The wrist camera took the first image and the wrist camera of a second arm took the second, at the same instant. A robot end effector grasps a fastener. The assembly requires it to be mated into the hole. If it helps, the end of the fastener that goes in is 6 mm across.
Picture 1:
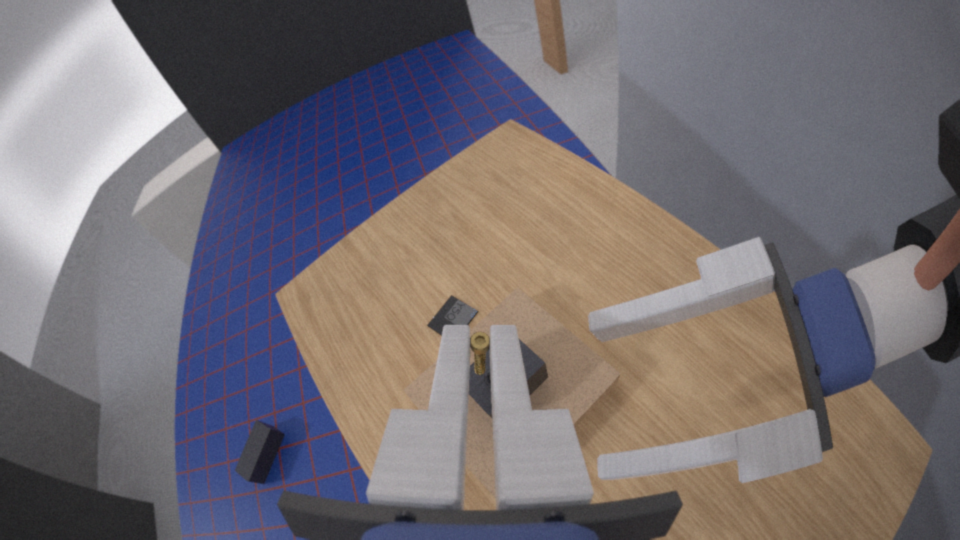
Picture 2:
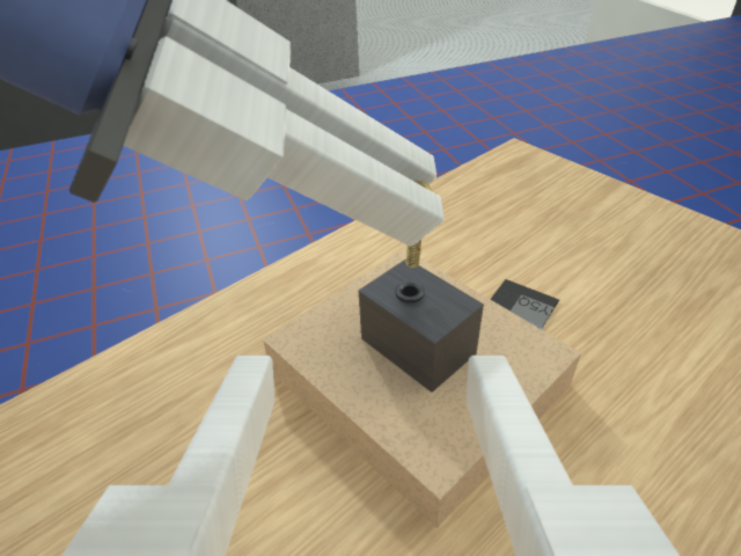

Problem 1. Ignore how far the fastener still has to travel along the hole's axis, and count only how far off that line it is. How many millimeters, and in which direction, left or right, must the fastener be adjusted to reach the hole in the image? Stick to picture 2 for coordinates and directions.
1 mm, left
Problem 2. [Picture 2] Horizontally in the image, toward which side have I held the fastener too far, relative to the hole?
The right.
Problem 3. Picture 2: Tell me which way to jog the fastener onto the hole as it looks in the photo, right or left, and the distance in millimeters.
Left, 1 millimeter
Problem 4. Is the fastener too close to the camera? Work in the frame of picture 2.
No.
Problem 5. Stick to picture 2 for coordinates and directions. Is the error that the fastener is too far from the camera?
Yes
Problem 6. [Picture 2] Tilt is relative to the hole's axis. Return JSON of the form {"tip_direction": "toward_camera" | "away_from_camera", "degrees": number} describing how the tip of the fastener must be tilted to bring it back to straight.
{"tip_direction": "toward_camera", "degrees": 13}
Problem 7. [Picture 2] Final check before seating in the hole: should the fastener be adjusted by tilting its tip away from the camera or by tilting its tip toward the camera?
It should be adjusted by tilting its tip 13° toward the camera.
